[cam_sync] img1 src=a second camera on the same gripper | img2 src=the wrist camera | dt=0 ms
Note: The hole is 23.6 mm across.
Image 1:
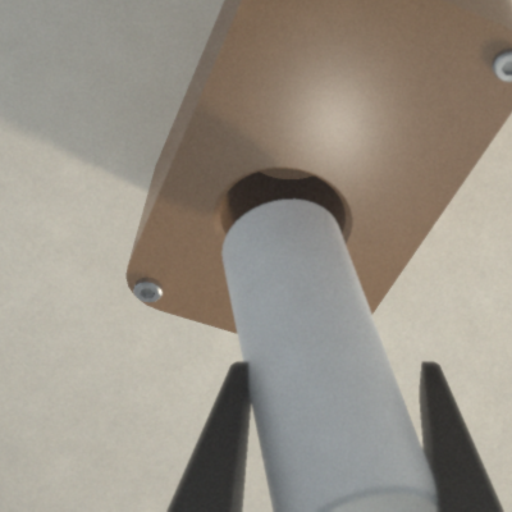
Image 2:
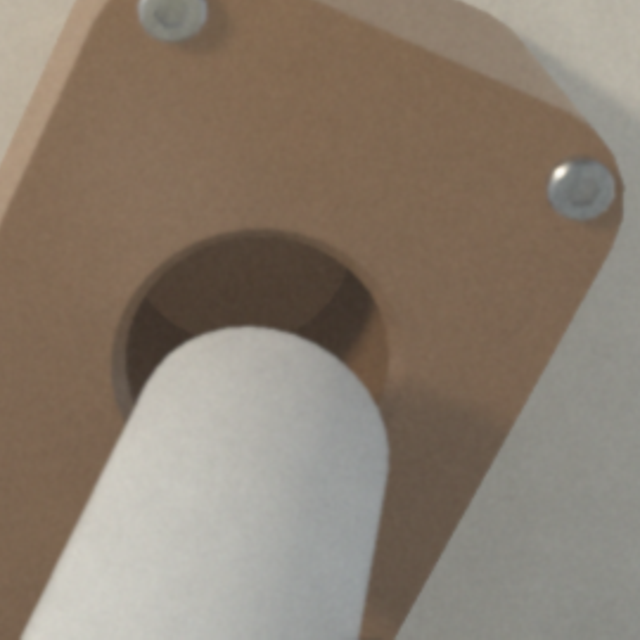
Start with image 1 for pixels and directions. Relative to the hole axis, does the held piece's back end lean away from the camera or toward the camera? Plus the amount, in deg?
toward, 2°
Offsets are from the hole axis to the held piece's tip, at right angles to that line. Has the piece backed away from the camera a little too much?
No
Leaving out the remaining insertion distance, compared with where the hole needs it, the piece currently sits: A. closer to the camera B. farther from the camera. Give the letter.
A
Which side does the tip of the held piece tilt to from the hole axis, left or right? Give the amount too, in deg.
left, 14°
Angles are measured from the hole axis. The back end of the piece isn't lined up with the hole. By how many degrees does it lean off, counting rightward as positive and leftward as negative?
+14°
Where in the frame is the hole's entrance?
[282, 222]
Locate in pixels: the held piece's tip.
[282, 246]
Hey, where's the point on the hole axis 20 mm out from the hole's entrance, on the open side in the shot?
[276, 301]
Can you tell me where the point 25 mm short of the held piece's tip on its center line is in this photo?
[312, 353]
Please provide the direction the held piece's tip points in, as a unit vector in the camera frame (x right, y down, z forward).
[-0.24, -0.56, 0.79]
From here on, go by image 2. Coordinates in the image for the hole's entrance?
[258, 366]
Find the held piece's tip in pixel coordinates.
[260, 444]
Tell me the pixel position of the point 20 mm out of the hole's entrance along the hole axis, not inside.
[276, 491]
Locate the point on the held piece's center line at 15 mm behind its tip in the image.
[225, 549]
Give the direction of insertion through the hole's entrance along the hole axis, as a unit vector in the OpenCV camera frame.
[0.00, -0.23, 0.97]
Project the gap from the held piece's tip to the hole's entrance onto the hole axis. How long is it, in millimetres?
9 mm
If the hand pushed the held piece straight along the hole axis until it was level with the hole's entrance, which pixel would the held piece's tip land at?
[253, 390]
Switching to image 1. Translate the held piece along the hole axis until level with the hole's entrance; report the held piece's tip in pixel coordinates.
[284, 212]
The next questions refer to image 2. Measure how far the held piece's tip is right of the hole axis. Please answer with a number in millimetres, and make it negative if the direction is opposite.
-1
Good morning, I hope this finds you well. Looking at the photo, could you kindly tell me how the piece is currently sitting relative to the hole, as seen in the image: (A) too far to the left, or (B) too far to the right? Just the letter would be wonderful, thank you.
A
